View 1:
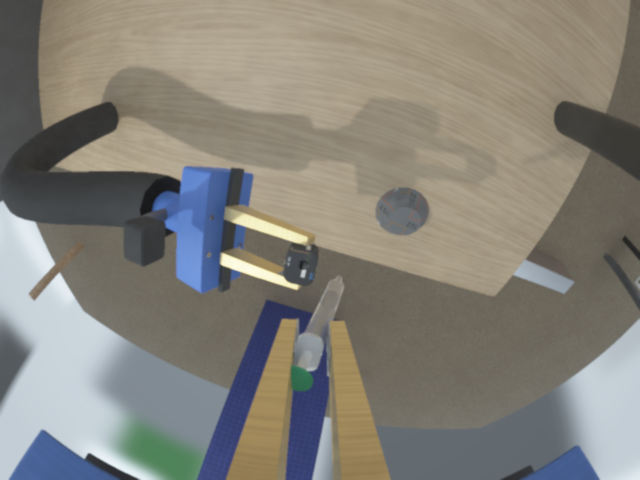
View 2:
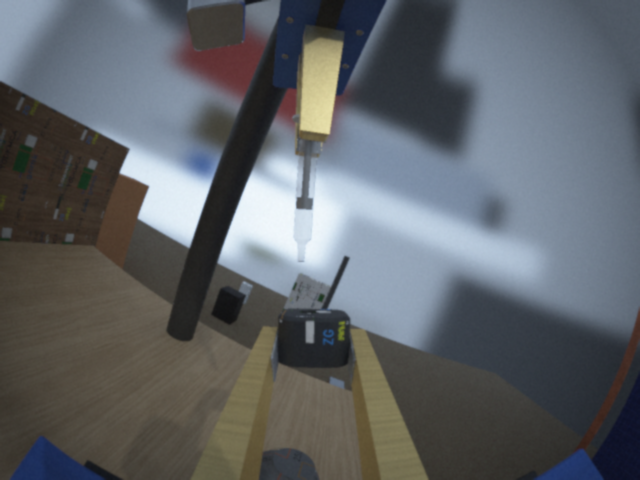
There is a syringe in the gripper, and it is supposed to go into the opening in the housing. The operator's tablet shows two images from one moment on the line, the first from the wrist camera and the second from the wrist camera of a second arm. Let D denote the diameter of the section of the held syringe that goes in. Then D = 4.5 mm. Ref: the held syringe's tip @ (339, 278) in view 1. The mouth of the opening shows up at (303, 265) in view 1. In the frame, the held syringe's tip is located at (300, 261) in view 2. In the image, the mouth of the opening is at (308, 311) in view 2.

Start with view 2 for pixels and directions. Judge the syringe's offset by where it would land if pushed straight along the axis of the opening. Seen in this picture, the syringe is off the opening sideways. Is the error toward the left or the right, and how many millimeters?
Toward the left, 4.0 mm
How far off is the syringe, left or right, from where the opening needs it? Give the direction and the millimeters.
4.0 mm left
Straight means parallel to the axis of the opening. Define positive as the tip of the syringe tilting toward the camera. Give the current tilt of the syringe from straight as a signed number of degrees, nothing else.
-12
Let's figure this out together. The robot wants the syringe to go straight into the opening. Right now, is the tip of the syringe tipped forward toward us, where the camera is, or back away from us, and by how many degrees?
Back away from us, 12 degrees.
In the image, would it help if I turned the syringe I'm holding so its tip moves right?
Yes
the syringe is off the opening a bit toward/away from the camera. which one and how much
away, 24.6 mm
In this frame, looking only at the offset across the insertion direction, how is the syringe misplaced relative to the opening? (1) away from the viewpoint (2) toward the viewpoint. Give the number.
1
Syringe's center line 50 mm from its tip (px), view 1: (322, 319)
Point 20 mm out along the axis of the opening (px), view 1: (301, 276)
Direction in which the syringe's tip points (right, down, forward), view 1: [0.23, -0.26, 0.94]
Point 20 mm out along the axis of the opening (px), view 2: (309, 265)
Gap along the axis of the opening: 22.1 mm
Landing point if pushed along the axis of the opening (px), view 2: (299, 303)
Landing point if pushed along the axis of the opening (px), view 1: (337, 265)
